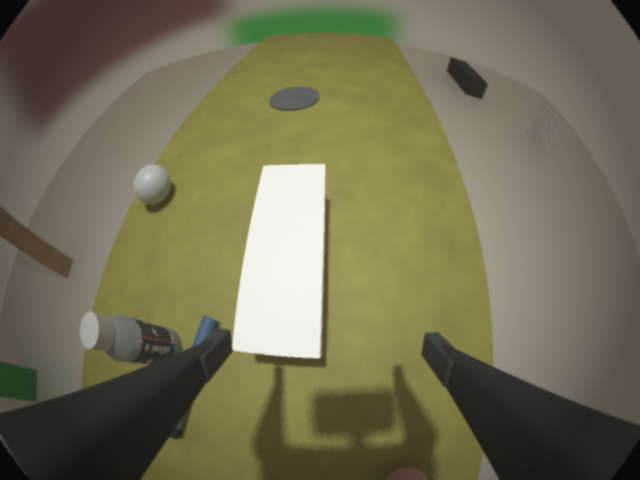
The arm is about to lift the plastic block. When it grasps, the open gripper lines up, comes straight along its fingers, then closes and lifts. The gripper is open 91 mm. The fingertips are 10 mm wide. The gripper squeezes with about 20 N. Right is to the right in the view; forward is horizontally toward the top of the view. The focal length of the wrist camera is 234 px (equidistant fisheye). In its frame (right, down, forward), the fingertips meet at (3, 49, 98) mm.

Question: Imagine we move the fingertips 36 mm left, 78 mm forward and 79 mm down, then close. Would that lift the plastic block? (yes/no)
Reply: yes

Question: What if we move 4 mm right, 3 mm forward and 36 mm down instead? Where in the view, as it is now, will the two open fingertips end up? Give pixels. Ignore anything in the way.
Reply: (260, 340) and (406, 342)

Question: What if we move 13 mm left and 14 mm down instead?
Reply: (220, 340) and (388, 348)

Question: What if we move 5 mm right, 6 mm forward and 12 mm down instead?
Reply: (250, 333) and (421, 334)

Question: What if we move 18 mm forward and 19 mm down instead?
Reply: (247, 311) and (407, 314)
